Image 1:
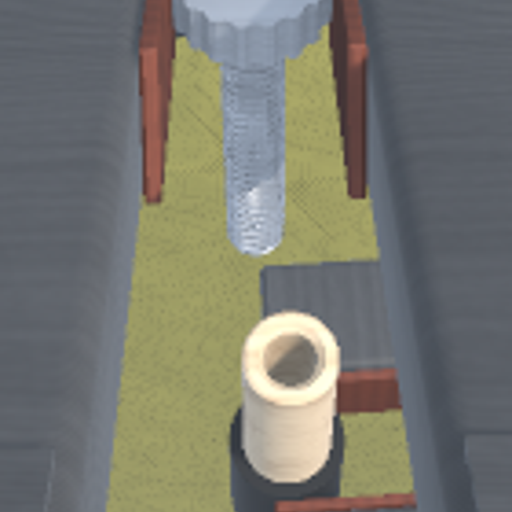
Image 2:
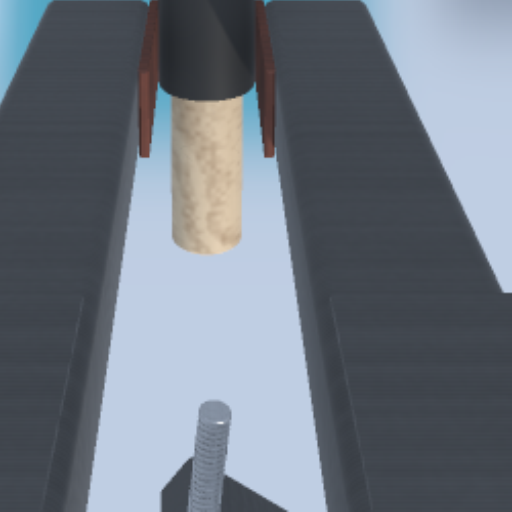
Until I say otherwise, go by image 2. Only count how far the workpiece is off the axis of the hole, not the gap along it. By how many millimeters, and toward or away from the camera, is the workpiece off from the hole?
3.6 mm away from the camera.
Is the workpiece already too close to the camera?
No
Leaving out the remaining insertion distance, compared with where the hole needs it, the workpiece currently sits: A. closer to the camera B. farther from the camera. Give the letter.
B
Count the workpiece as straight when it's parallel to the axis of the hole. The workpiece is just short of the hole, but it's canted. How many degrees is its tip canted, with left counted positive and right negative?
-6°
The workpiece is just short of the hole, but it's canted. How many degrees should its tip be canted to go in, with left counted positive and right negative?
+6°
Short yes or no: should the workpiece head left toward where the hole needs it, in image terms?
Yes
